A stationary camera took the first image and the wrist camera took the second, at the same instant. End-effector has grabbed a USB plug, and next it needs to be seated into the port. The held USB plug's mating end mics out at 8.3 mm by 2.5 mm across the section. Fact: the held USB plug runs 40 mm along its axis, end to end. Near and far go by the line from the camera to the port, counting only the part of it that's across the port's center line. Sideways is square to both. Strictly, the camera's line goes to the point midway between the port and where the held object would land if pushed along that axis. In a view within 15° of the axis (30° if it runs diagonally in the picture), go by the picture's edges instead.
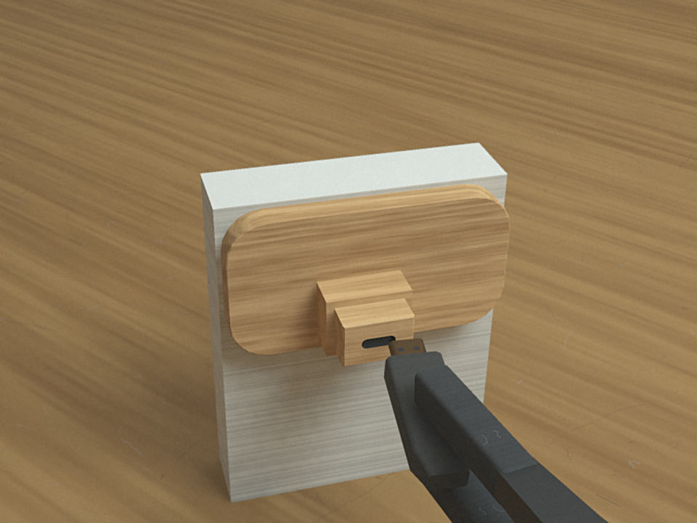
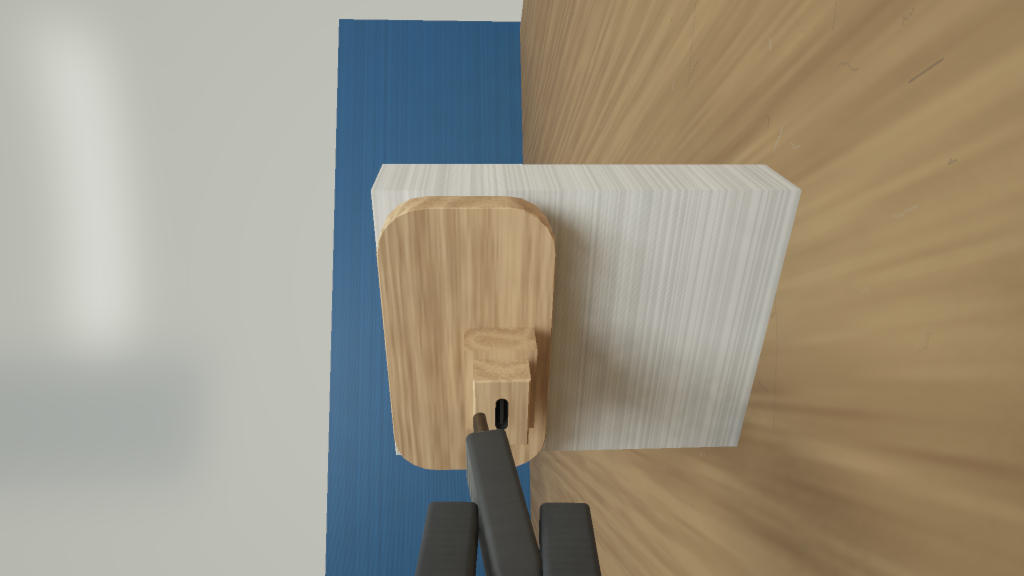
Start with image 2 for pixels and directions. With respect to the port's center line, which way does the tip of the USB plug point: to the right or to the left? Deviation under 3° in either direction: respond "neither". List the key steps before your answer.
Tip at (479, 426)
30 mm back along its center line: (511, 563)
If it were straight, that would be at (480, 556)
The difference has a component of 30.4 px to the right
At about 6.36 px/mm, that's 30.4 / 6.36 = 4.8 mm
Its tail end leans asin(4.8 / 30) = 9° that way, so its tip points to the left
=> Left
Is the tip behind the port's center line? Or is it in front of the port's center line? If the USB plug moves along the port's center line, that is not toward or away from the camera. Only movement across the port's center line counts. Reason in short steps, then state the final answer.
Image 2: tip at (479, 426), port at (501, 414)
Image 1: tip at (405, 342), port at (378, 342)
Let g be the gap along the axis, d the offset away from image 2's camera, and s the offset to the right in image 2
s ≈ -4.7 mm
In image 2 it looks 2.1 mm out along the axis: 0.64 g + 0.77 d + 0.02 s = 2.1
In image 1 it looks 2.9 mm out along the axis: 0.64 g - 0.29 d + 0.71 s = 2.9
Solving: g = 8.0 mm, d = -3.8 mm
=> In front
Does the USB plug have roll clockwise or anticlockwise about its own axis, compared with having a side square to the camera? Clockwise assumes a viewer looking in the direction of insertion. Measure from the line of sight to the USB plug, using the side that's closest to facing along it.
Clockwise
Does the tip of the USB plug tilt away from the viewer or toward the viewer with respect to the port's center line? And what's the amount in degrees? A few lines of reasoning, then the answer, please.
Tip at (479, 426)
30 mm back along its center line: (511, 563)
If it were straight, that would be at (480, 556)
The difference has a component of 12.0 px away from the viewer
At about 4.26 px/mm, that's 12.0 / 4.26 = 2.8 mm
Its tail end leans asin(2.8 / 30) = 5° that way, so its tip points toward the viewer
=> Toward, 5°
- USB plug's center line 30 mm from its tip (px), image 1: (436, 442)
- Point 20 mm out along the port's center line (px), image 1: (405, 392)
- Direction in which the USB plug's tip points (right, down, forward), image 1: [-0.18, -0.65, 0.74]
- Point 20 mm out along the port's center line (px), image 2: (506, 485)
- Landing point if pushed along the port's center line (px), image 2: (478, 400)
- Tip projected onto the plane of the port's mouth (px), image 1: (394, 323)
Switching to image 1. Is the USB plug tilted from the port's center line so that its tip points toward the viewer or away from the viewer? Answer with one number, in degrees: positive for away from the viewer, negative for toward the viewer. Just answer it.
-6
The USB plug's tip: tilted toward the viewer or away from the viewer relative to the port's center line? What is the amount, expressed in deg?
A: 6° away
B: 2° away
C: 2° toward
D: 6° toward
D
